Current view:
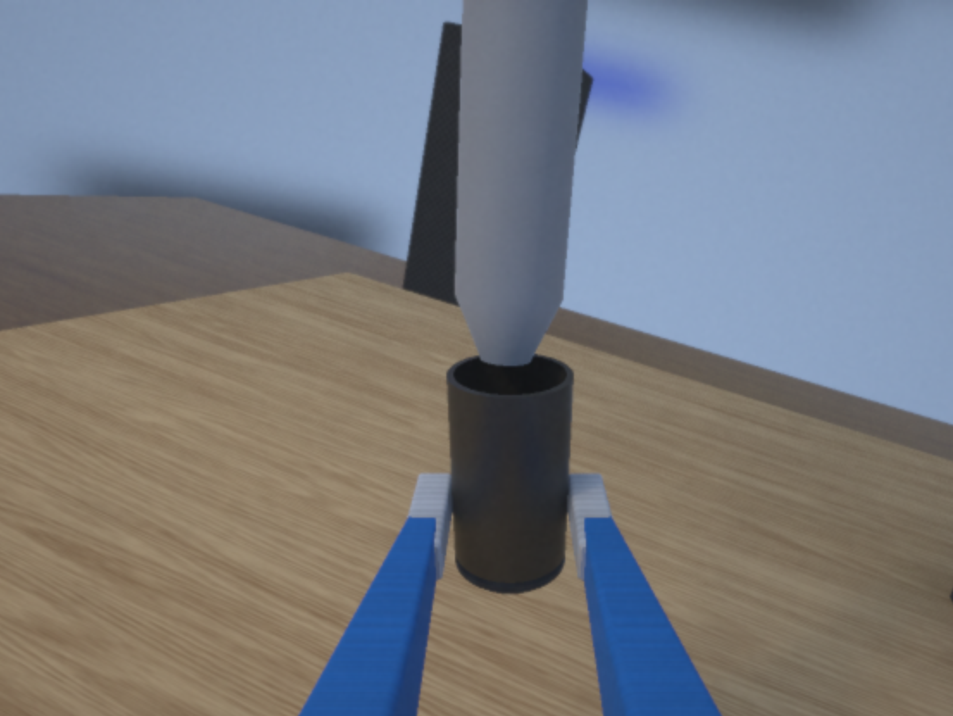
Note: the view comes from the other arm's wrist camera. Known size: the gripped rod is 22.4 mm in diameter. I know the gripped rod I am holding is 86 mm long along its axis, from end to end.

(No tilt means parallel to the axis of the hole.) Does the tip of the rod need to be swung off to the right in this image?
Yes.

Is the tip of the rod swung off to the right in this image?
No.

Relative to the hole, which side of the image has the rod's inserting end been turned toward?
Left

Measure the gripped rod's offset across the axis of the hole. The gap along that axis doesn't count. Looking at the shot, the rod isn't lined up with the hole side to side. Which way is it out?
Left

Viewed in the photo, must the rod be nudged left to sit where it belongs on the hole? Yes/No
No

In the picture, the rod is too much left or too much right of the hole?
Too much left

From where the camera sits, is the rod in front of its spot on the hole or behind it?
behind

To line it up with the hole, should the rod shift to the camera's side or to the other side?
the camera's side

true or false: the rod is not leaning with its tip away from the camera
true

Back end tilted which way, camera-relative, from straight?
Away from the camera.

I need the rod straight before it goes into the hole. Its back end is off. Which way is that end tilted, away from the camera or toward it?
Away from the camera.
